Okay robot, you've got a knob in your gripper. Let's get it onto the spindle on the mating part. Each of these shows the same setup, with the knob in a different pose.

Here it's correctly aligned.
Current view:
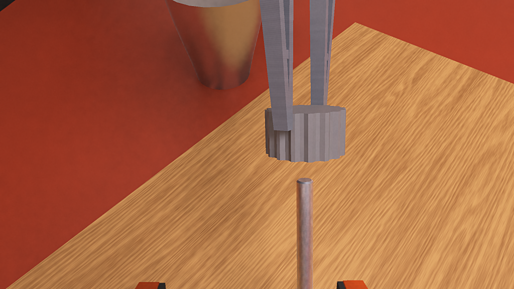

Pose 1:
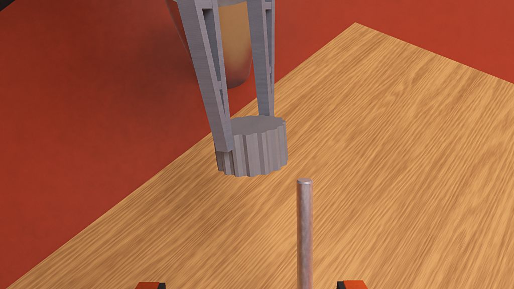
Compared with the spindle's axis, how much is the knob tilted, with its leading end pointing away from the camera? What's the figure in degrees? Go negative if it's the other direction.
6

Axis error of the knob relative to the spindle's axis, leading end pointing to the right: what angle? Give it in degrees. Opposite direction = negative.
3

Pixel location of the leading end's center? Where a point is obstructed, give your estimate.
(252,162)

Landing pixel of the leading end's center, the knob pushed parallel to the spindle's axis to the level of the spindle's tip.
(252,172)

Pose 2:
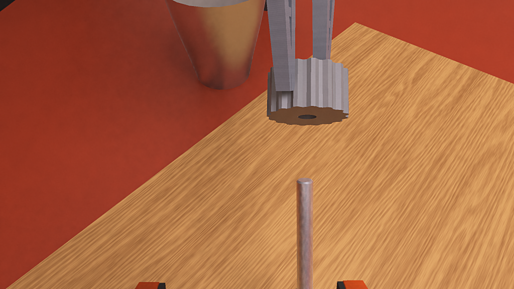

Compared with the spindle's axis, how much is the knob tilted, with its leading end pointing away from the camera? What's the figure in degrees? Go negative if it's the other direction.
-22

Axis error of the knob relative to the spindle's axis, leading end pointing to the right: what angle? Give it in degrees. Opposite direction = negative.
0

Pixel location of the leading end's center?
(307,116)

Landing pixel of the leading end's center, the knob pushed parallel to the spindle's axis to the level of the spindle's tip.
(307,180)

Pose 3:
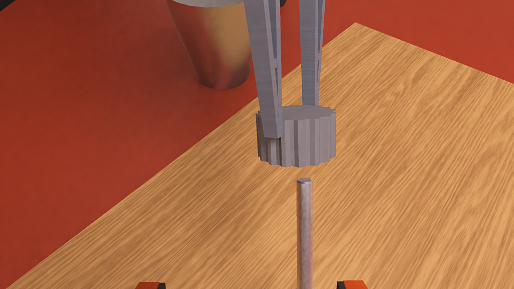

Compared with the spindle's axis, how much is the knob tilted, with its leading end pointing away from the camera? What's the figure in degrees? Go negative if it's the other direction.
4

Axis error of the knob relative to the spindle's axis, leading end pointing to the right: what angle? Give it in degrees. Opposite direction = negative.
1

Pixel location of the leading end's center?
(296,154)

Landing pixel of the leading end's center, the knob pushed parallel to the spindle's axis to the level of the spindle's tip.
(296,178)

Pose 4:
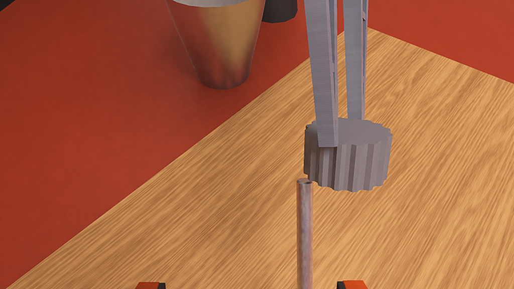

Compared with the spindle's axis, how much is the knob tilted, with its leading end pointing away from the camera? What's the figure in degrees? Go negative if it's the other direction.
9

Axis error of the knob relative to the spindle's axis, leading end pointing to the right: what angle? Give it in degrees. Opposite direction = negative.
-2

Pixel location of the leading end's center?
(343,172)

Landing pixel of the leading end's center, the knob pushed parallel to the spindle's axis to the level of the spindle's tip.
(343,183)

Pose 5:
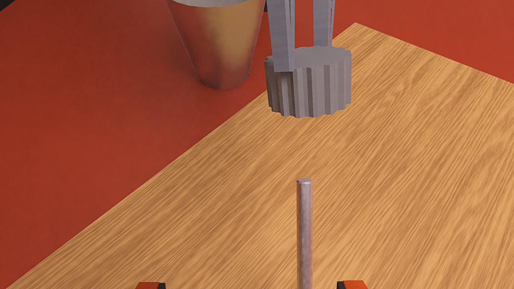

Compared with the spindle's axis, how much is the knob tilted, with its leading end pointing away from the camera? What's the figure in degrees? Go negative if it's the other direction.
16

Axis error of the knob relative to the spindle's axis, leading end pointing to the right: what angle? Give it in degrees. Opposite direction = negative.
3

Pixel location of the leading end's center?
(309,101)

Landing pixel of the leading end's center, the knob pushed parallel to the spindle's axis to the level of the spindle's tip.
(309,180)
